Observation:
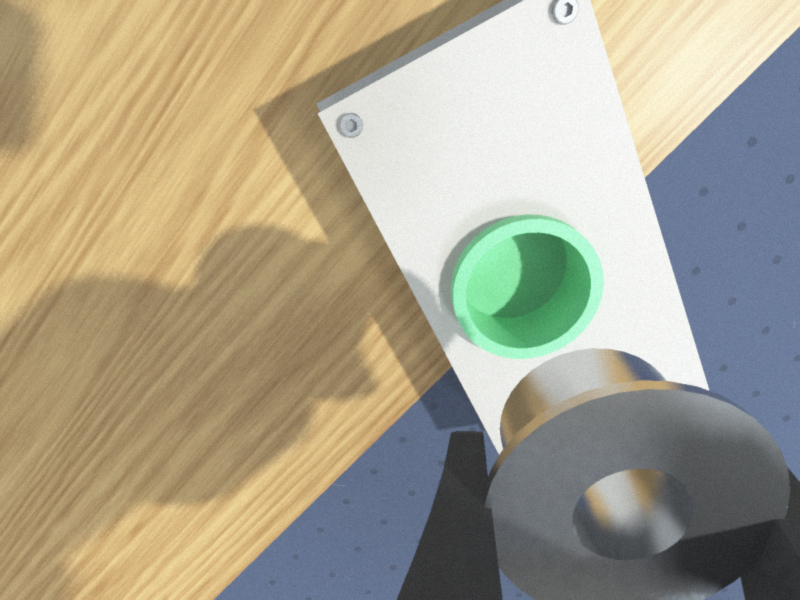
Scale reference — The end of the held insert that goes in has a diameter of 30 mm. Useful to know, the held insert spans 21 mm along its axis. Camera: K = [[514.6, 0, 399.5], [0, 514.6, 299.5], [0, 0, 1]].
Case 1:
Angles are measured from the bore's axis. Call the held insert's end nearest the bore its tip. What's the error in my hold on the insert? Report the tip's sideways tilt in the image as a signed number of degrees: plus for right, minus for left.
3°

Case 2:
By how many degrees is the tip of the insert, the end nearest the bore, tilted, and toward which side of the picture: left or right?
3° to the right

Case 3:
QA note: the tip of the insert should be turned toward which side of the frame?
Left

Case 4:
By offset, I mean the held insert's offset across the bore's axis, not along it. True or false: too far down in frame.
True

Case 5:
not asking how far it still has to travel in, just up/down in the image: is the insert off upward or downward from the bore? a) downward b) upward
a

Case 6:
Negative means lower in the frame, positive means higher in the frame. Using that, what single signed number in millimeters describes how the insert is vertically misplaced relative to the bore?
-6.6 mm
